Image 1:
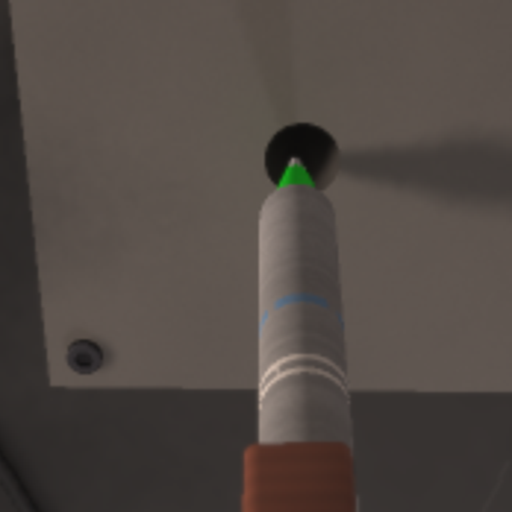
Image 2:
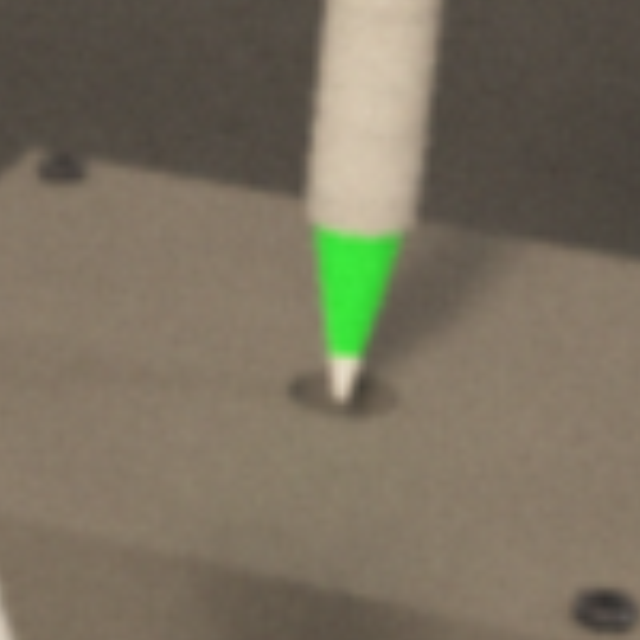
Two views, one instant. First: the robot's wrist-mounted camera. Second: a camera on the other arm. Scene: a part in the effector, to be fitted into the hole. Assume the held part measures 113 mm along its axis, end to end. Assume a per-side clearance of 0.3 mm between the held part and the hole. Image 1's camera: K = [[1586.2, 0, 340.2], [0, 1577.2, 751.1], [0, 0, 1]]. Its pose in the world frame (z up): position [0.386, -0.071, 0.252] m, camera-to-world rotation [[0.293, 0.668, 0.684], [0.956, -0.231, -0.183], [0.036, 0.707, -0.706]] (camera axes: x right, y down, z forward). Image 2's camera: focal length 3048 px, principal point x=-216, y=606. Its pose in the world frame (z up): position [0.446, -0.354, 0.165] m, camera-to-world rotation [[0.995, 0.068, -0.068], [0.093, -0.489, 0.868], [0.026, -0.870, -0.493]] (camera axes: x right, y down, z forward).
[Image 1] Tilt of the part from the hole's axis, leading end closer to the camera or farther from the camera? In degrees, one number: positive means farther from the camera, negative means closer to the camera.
+1
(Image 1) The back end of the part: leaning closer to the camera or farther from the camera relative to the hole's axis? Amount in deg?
Closer, 1 degree
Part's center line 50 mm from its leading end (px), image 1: x=302, y=351
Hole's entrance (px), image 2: x=343, y=393
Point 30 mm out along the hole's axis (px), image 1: x=307, y=269
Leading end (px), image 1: x=295, y=160
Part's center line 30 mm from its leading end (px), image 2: x=374, y=82
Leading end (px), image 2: x=340, y=396
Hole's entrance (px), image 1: x=302, y=160
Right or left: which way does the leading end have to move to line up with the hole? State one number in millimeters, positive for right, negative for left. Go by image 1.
+1
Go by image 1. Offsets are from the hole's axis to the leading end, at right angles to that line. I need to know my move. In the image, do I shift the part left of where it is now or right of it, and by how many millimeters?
Right of it, 1 mm
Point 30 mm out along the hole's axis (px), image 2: x=383, y=82
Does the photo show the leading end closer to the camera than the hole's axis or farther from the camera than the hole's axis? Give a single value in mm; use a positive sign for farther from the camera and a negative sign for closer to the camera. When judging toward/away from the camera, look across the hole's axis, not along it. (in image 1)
0
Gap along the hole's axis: 0 mm
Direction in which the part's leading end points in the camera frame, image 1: [-0.04, -0.69, 0.72]
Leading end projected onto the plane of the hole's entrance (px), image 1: x=295, y=160
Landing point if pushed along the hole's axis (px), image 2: x=340, y=397
